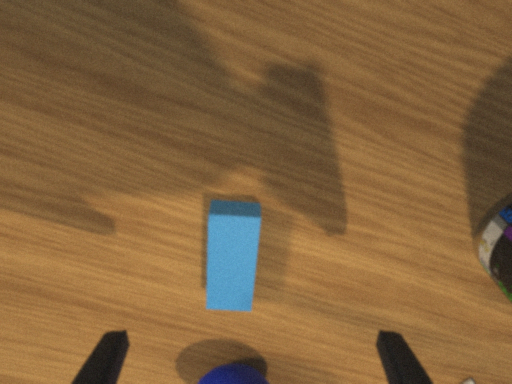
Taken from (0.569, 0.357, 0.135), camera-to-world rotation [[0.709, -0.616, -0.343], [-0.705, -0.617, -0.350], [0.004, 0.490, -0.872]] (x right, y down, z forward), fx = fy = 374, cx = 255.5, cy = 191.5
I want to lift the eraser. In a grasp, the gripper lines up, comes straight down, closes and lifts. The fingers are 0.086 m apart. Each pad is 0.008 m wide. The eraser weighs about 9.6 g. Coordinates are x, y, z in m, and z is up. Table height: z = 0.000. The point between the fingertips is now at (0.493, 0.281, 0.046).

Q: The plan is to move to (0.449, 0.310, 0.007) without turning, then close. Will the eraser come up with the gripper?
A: No.
